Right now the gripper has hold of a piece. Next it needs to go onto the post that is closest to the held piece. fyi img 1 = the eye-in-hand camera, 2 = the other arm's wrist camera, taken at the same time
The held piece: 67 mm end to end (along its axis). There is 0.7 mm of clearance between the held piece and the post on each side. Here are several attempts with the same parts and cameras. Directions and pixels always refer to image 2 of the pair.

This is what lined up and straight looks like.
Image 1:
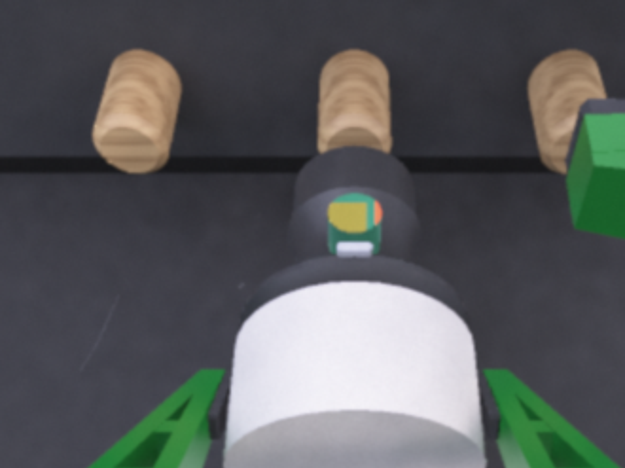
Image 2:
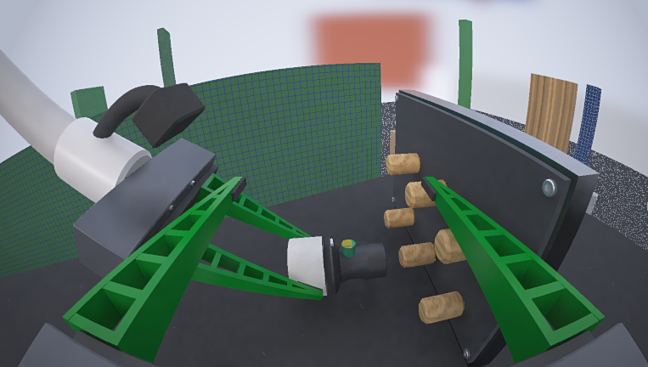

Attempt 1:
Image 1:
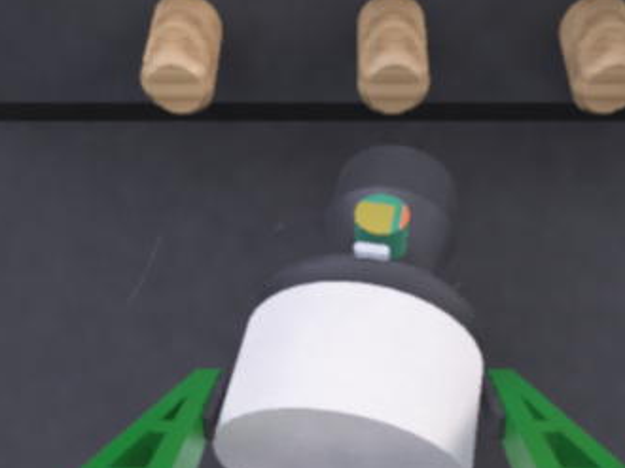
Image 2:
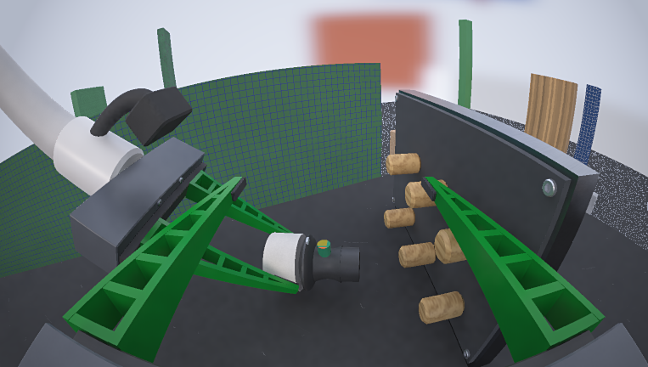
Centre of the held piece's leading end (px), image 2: [359, 264]
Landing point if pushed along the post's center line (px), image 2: [400, 259]
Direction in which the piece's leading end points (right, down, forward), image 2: [0.99, 0.00, -0.12]
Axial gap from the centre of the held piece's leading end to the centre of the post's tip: 31.6 mm
